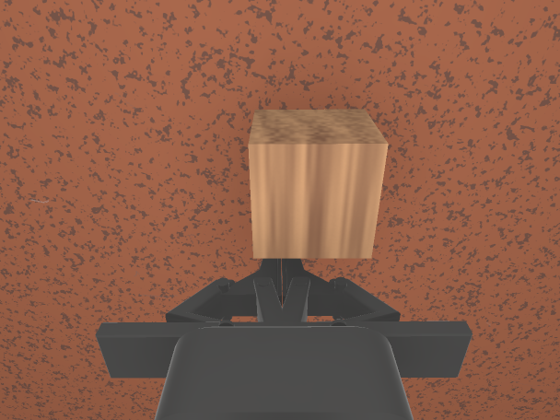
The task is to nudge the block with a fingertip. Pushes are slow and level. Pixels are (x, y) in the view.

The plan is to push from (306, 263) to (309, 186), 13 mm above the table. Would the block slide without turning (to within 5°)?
Yes.
